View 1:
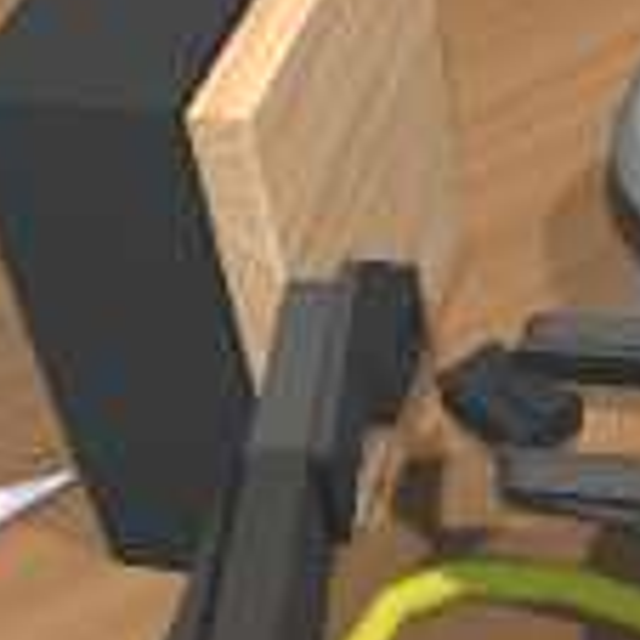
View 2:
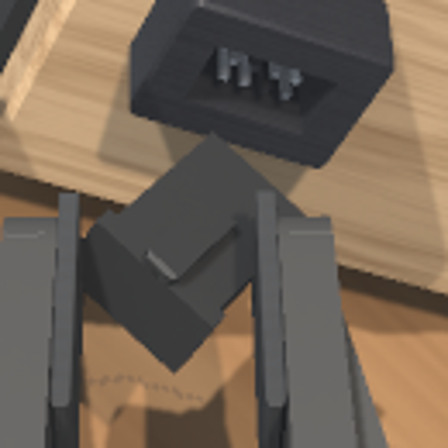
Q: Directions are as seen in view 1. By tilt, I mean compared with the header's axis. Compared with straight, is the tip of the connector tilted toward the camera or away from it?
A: The tip is tilted 26° away from the camera.

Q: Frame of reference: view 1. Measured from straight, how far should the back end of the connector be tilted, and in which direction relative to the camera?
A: 26°, away from the camera

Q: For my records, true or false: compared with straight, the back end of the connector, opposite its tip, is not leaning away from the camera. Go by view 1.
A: True

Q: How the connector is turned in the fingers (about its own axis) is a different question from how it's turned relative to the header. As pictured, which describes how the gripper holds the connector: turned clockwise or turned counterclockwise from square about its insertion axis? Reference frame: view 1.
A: It's held turned clockwise from square.

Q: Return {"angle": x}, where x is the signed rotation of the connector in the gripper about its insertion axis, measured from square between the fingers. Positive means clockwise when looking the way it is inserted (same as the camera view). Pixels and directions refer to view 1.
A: {"angle": 31}

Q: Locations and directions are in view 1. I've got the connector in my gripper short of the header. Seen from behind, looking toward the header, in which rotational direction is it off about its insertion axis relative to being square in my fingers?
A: Clockwise

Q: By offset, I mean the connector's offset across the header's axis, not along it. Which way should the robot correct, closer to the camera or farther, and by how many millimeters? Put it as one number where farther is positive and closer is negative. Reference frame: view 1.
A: -3.8 mm

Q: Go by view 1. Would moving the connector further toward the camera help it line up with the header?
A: Yes

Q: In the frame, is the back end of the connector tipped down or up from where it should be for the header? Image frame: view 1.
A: down

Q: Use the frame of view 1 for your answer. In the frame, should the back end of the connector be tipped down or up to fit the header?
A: up

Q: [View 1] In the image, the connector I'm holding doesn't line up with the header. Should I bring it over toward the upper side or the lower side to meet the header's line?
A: upper

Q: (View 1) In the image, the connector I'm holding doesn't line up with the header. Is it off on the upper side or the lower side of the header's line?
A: lower

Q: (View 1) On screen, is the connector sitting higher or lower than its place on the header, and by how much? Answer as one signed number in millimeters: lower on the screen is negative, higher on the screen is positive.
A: -3.0 mm
